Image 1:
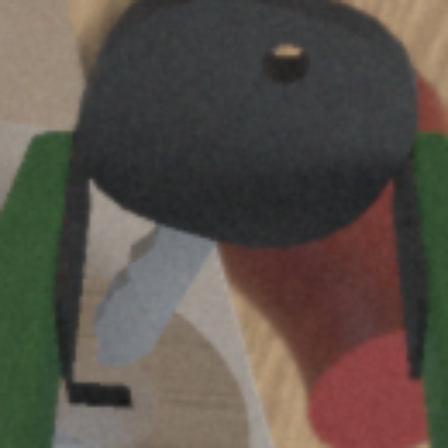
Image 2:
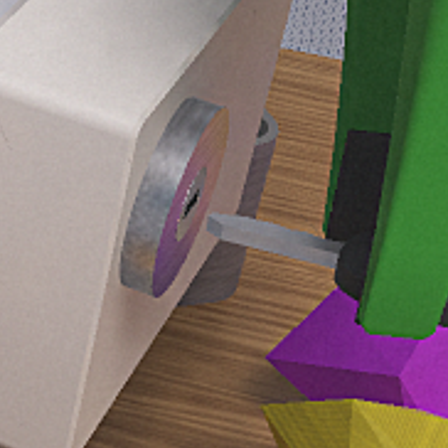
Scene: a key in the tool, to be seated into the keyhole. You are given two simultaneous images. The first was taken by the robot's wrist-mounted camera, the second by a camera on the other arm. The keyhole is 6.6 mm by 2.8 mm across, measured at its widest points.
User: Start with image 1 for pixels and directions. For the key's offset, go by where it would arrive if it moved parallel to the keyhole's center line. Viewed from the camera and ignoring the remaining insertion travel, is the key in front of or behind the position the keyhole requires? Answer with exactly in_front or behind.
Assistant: behind

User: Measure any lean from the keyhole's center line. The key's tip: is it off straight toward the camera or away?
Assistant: Away, by 5°.

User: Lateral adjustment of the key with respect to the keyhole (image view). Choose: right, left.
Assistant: Right

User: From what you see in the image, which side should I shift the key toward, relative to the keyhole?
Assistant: The right

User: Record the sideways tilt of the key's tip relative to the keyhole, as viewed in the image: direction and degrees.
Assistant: Left, 3°

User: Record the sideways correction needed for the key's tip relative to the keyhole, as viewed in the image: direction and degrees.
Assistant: Right, 3°

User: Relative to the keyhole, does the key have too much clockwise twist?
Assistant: Yes.
